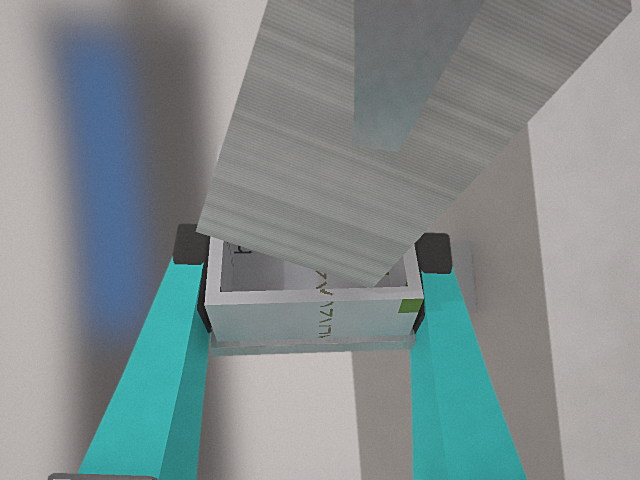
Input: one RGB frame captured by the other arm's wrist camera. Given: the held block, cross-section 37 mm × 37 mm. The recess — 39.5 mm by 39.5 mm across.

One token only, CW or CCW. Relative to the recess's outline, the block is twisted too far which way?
CW
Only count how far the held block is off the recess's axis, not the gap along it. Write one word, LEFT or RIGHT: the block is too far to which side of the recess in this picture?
LEFT
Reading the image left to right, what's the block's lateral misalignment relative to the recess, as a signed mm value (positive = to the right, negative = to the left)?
-2.5 mm
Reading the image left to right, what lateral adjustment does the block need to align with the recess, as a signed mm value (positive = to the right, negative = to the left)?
+2.5 mm
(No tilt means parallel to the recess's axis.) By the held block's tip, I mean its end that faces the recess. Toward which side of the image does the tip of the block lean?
Left
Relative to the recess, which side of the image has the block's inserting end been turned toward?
Left
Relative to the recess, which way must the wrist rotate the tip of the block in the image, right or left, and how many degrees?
Right, 19.4 degrees
